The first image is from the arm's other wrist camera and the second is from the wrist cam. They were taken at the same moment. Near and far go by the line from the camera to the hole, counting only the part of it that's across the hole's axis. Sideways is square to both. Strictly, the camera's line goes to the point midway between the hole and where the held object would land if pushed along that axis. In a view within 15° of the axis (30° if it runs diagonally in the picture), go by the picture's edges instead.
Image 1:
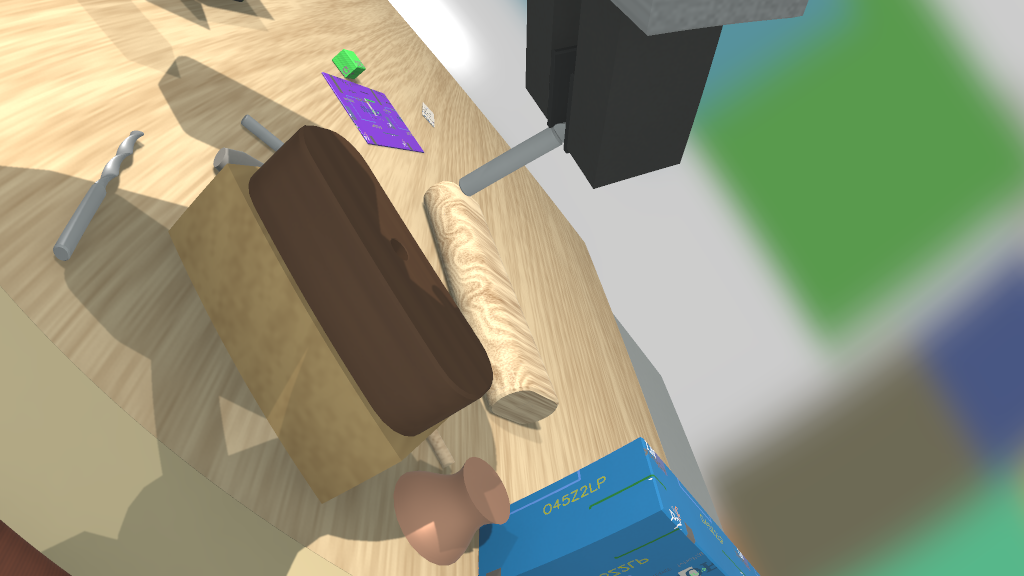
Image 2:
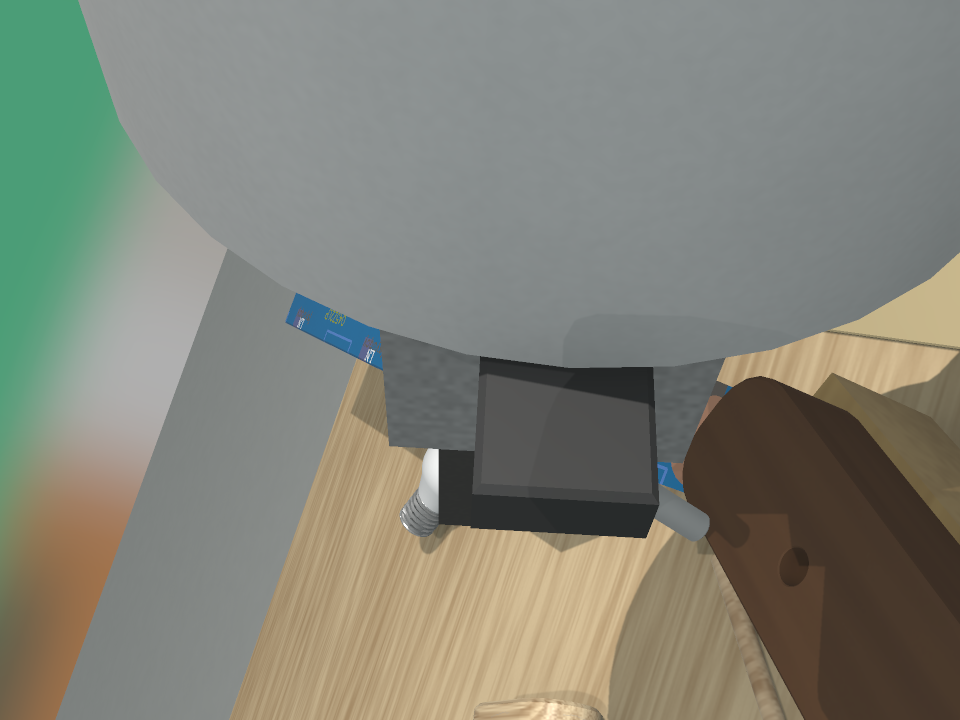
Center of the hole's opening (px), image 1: (400, 249)
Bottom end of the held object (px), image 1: (463, 188)
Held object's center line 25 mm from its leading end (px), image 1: (560, 133)
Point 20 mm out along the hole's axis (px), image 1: (465, 199)
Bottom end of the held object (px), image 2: (700, 528)
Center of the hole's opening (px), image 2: (792, 566)
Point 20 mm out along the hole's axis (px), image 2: (696, 533)
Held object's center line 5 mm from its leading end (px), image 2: (675, 513)
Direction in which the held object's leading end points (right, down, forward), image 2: [0.79, 0.50, 0.36]
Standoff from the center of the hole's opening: 22 mm
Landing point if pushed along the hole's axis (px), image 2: (806, 564)
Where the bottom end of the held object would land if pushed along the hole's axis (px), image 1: (392, 243)
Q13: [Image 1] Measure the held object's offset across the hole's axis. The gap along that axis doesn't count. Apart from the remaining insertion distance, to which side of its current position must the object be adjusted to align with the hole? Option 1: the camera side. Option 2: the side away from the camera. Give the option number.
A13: 2
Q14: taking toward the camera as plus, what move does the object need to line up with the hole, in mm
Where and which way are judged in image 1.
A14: -2 mm
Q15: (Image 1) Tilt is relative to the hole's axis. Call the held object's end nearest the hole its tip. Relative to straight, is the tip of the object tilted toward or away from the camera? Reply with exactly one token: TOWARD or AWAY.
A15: AWAY
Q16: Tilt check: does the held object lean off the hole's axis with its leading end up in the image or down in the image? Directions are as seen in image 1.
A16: Up
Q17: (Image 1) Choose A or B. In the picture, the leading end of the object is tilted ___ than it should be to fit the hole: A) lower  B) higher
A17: B
